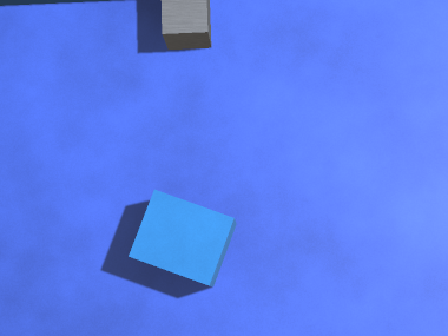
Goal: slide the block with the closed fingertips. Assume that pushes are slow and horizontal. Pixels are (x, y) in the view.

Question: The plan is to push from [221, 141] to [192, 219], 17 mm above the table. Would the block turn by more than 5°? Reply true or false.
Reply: false
